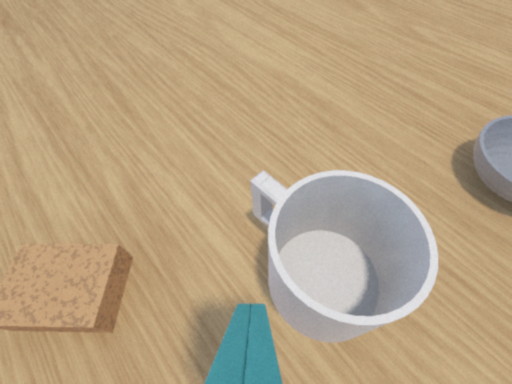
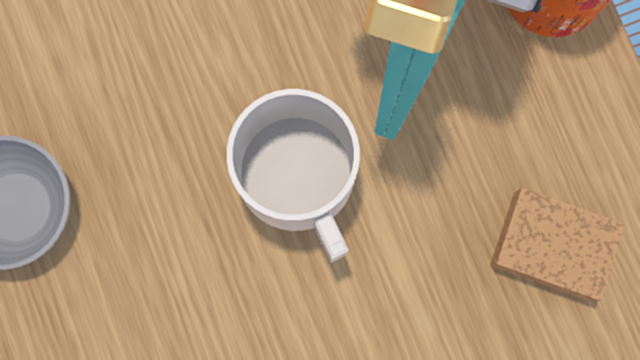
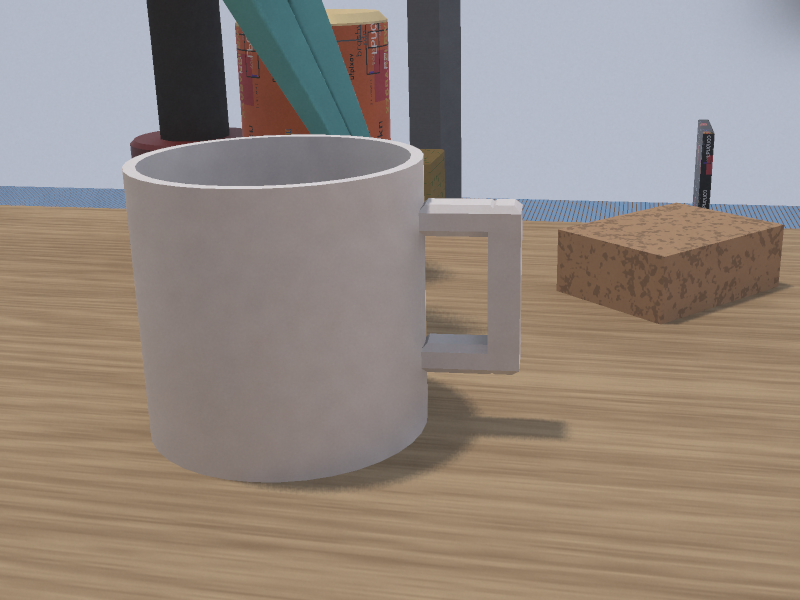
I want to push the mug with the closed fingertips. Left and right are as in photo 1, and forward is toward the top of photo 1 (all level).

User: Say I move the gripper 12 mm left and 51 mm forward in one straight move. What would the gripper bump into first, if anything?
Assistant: Nothing

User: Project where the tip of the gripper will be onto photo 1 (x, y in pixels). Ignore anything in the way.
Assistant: (232, 218)

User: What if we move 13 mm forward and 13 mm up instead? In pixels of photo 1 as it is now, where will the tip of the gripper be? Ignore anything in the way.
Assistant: (250, 275)

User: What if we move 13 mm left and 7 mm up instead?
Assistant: (222, 306)

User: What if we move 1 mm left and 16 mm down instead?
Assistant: (251, 315)

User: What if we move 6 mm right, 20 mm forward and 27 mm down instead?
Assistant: (263, 283)

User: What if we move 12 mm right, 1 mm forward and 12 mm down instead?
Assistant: (274, 311)

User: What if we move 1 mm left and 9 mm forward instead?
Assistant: (249, 291)
